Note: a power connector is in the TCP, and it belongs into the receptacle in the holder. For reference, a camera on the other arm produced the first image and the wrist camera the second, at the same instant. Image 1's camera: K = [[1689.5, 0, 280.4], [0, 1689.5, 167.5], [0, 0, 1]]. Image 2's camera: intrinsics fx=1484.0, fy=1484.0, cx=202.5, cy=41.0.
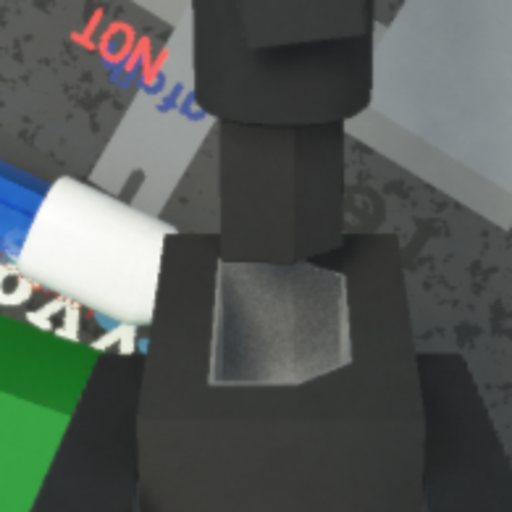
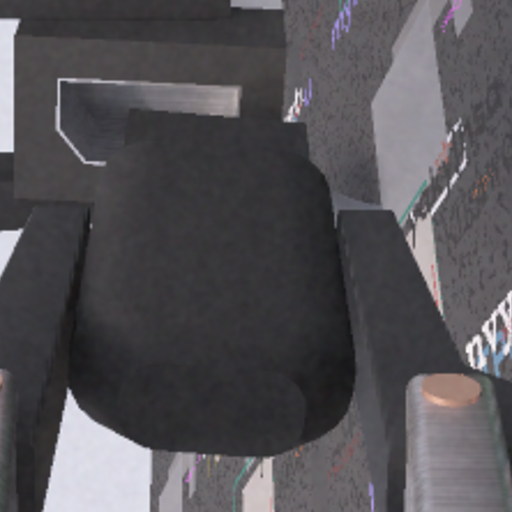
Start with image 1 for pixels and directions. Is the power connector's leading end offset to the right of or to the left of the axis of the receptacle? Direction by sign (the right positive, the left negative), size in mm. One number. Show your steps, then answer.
Tip at x=285, y=211, receptacle at x=280, y=317
Gap along the axis ≈ 6.3 mm
Pushed straight in, it lands at x=285, y=273
Its miss has a component of 4.7 px to the right
Scale that way ≈ 11.13 px/mm
Offset = 4.7 / 11.13 = 0.4 mm
Final answer: 0.4
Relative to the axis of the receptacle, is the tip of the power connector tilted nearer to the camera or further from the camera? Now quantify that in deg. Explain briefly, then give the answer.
If it were straight, the power connector would be seen about 65° from end-on
It's seen about 65° from end-on
Its rear end leans 65 - 65 = 0°
Final answer: 0°
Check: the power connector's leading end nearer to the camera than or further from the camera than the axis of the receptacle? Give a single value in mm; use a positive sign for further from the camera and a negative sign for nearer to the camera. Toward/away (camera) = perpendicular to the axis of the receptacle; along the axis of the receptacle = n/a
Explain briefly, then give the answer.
Image 1: tip at x=285, y=211, receptacle at x=280, y=317
Image 2: tip at x=214, y=152, receptacle at x=147, y=124
Let g be the gap along the axis, d the offset away from image 1's camera, and s the offset to the right in image 1
s ≈ 0.4 mm
In image 1 it looks 9.6 mm out along the axis: 0.88 g + 0.48 d = 9.6
In image 2 it looks 8.5 mm across the axis (right is positive): 1.0 d + 0.07 s = 8.5
Solving: g = 6.3 mm, d = 8.5 mm
Final answer: 8.5
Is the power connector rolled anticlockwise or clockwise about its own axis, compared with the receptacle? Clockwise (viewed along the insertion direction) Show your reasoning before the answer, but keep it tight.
Across its tip, its midline runs from x=229, y=210 to x=342, y=212
Matched to the receptacle, that would run from x=229, y=211 to x=342, y=211
So it's rolled about 2° clockwise
Final answer: clockwise
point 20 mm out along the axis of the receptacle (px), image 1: x=280, y=104
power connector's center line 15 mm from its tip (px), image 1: x=285, y=55
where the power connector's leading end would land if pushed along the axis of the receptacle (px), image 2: x=214, y=131
